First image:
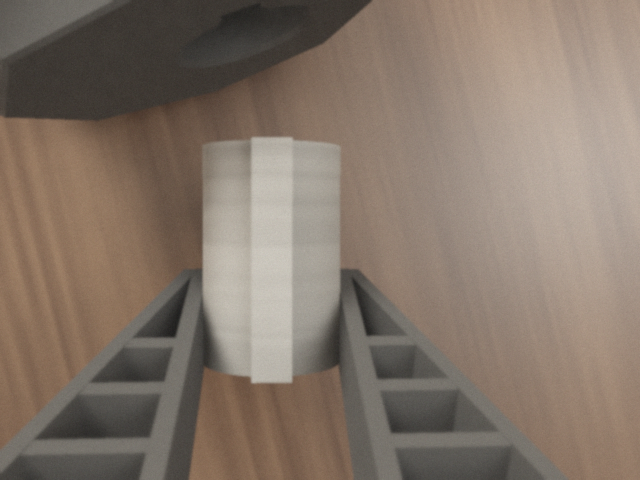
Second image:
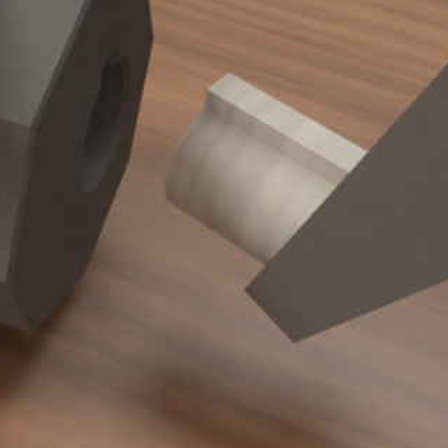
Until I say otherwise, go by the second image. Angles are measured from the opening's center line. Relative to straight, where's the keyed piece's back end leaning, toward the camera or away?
It's leaning toward the camera.

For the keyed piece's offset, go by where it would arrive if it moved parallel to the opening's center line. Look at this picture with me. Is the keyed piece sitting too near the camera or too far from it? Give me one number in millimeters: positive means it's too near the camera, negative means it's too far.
+4 mm

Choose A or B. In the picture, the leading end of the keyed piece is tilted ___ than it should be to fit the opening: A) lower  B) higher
B

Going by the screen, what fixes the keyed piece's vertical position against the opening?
Bring it lower
